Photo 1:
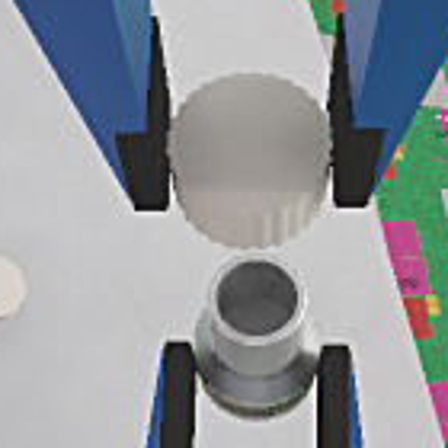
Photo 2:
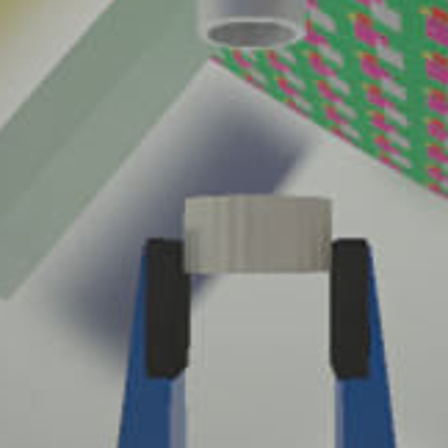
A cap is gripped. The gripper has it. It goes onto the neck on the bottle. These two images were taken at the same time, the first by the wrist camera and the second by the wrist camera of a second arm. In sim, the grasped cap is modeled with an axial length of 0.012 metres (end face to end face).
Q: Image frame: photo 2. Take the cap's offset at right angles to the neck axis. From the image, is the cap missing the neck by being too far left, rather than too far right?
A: No
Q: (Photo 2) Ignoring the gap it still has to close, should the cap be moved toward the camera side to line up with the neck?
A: Yes
